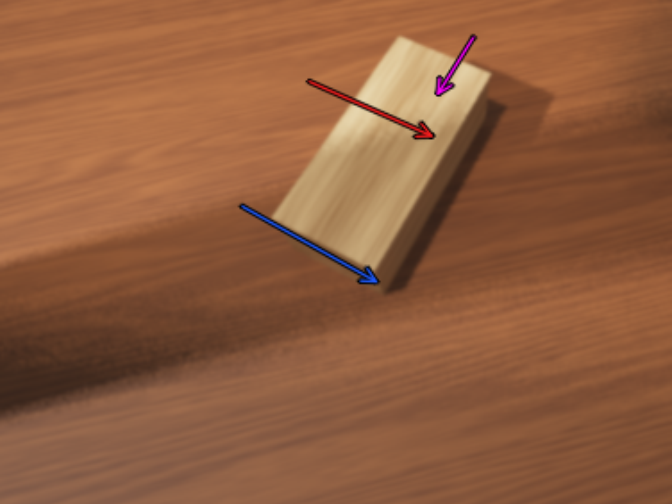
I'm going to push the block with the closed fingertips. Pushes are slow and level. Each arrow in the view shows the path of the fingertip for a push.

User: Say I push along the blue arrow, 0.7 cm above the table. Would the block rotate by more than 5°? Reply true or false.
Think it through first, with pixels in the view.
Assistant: The push goes from [241, 206] to [376, 281].
In the view, it goes mostly right.
The center of mass is at [391, 162]. Projected to the push's height, it's at [393, 171].
The push's line passes below the center of mass.
Pushing right, below the center of mass, turns it counterclockwise.
Answer: true
